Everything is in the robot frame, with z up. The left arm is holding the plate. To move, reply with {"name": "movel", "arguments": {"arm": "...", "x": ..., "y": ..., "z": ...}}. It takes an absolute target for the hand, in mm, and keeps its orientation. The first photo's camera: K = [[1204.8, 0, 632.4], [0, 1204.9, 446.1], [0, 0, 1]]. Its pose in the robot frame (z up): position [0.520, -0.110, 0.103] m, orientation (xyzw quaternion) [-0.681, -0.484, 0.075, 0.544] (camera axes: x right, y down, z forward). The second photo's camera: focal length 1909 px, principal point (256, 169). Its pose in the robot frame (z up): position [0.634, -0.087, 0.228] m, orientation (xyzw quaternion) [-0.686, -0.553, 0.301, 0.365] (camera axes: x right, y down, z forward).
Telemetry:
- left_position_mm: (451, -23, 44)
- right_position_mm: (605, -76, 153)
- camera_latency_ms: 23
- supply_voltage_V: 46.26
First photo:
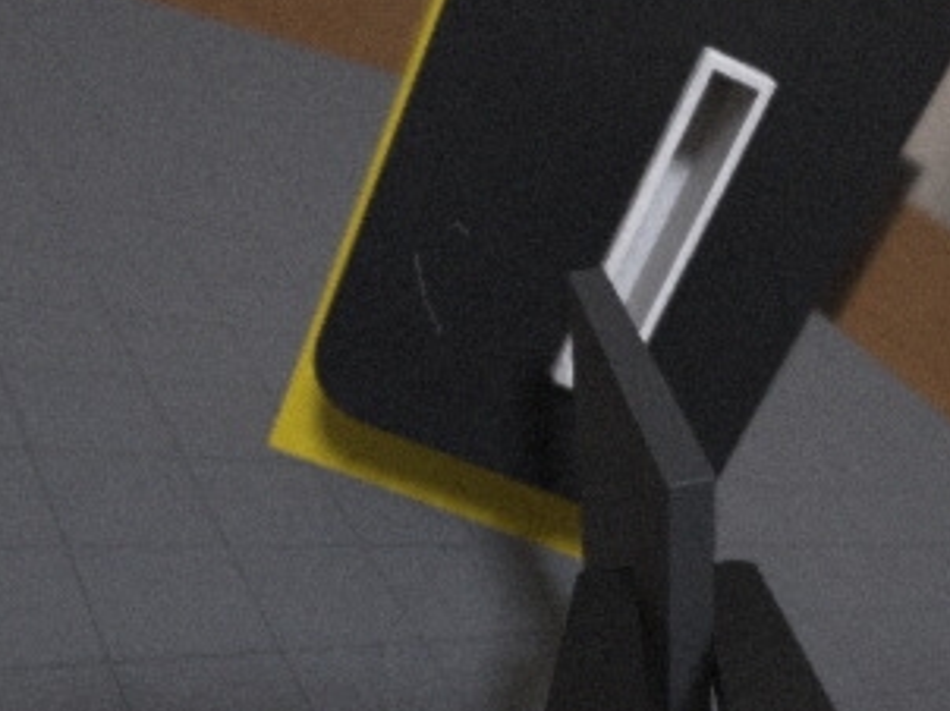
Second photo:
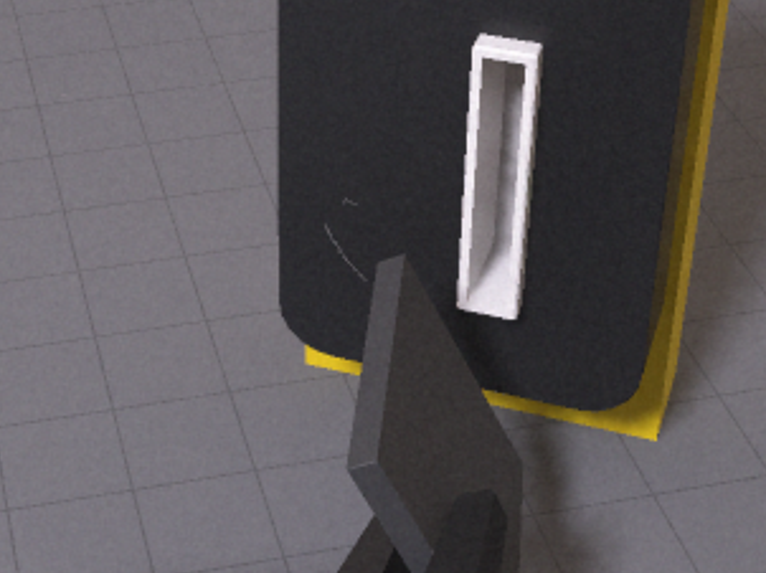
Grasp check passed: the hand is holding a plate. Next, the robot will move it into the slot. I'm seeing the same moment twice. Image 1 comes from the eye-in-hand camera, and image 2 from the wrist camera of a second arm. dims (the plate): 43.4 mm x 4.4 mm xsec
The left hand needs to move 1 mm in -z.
{"name": "movel", "arguments": {"arm": "left", "x": 451, "y": -23, "z": 43}}
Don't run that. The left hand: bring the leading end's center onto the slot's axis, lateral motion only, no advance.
{"name": "movel", "arguments": {"arm": "left", "x": 451, "y": -22, "z": 65}}
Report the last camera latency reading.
23 ms
